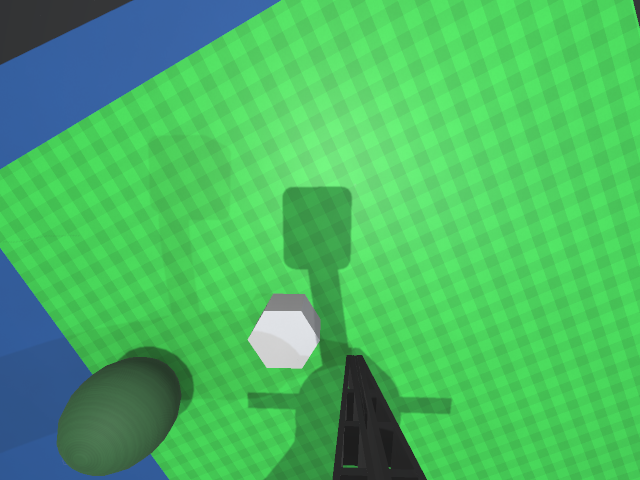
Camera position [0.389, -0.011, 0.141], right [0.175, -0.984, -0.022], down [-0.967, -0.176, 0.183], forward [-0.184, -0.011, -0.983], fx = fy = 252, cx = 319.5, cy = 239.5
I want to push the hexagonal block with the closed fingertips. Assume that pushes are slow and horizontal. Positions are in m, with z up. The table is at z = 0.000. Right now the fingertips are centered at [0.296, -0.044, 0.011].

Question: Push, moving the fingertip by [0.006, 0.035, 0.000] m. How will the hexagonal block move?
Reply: It slides, and turns clockwise by about 15° (seen from above).

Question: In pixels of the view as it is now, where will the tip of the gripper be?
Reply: [295, 343]

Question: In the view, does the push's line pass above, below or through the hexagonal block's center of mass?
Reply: Below it
